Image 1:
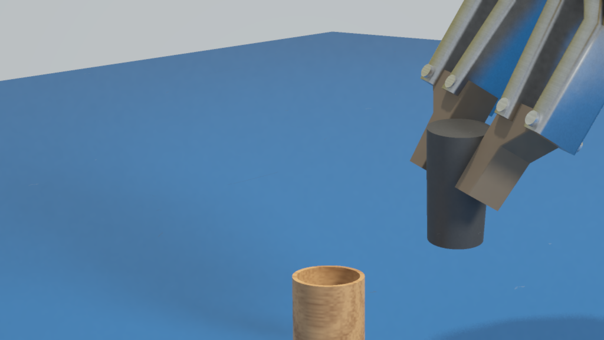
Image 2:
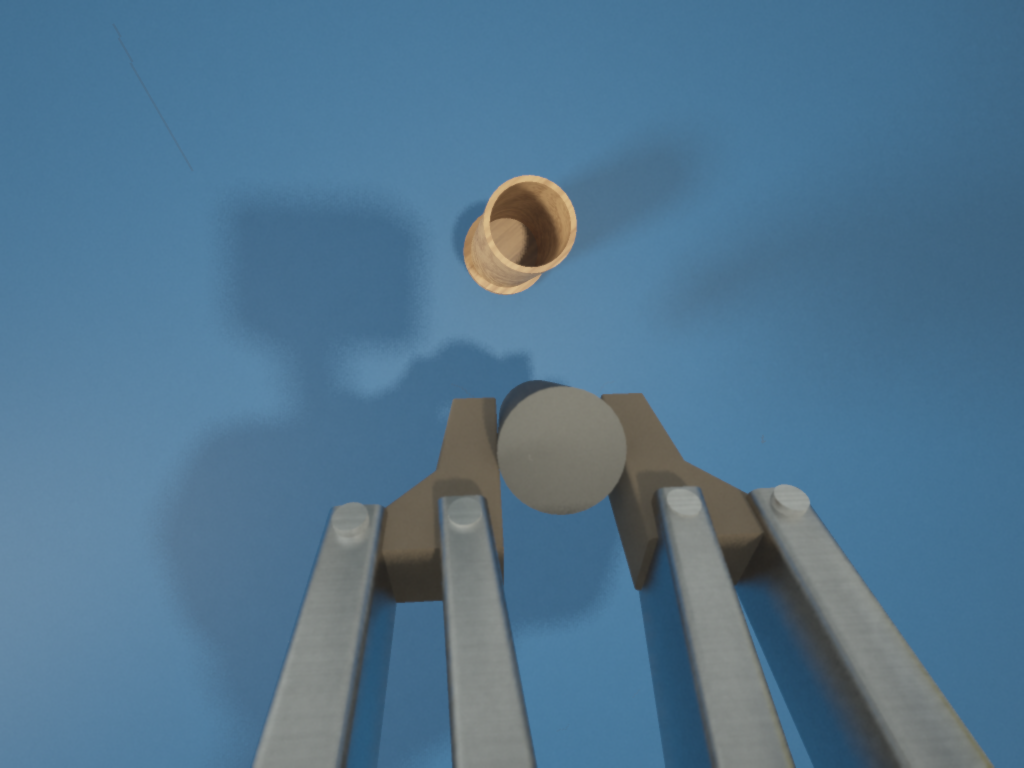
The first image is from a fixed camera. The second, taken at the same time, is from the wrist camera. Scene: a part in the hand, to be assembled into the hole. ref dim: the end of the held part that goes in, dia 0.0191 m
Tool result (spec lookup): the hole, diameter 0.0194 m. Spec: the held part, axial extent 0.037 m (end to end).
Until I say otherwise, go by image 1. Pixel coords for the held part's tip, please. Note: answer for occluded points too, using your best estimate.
(455, 238)
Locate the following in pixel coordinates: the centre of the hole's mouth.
(328, 275)
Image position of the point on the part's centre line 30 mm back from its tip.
(458, 148)
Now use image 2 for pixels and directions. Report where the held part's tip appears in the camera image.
(537, 418)
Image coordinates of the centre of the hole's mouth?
(530, 224)
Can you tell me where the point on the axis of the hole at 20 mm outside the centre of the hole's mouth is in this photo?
(551, 202)
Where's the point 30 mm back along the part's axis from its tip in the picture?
(556, 443)
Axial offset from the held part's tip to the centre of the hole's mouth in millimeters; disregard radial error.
6.2 mm
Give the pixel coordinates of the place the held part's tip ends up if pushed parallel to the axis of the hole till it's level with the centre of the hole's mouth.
(531, 413)
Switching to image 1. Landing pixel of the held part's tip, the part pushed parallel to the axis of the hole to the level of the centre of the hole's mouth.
(454, 257)
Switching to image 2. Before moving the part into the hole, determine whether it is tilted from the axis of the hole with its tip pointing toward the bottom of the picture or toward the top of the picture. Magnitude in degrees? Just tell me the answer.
Down, 2 degrees
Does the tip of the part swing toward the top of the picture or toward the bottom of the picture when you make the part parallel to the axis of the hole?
Up
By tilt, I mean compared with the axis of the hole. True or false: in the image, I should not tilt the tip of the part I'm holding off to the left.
False
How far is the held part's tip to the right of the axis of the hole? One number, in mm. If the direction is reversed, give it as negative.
+0.4
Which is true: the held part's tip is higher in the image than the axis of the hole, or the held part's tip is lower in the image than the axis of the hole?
Lower
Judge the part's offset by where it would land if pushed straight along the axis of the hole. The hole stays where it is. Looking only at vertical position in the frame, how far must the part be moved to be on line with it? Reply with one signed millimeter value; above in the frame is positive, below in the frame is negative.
+44.6 mm
